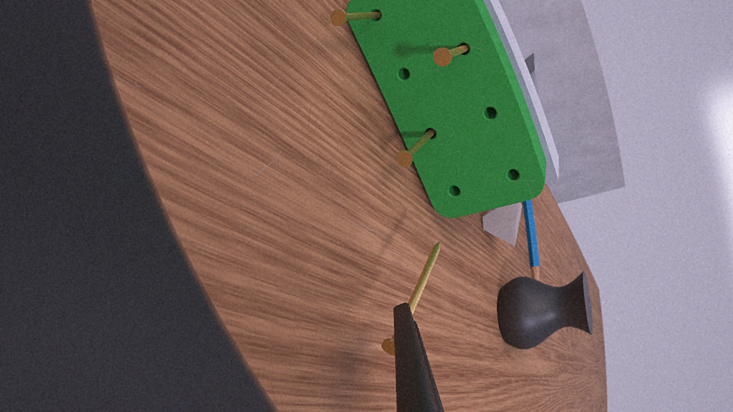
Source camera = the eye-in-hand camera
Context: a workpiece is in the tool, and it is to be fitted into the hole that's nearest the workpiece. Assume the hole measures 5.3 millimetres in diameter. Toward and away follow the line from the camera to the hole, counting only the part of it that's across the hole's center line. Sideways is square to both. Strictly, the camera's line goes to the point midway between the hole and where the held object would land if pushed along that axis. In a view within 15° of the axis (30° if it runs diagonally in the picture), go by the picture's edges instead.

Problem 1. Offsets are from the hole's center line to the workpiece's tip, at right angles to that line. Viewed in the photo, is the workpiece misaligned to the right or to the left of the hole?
Right
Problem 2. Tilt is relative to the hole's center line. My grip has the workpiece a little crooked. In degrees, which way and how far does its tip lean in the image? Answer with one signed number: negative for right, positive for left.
4°
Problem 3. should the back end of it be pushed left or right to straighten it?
left
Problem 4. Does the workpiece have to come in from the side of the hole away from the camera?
No
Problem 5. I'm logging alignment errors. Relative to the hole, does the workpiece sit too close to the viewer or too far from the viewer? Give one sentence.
It sits too close to the viewer.
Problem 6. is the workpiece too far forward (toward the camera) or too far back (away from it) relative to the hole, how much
too far forward, 3.3 mm
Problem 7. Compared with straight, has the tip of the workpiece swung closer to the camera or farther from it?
closer
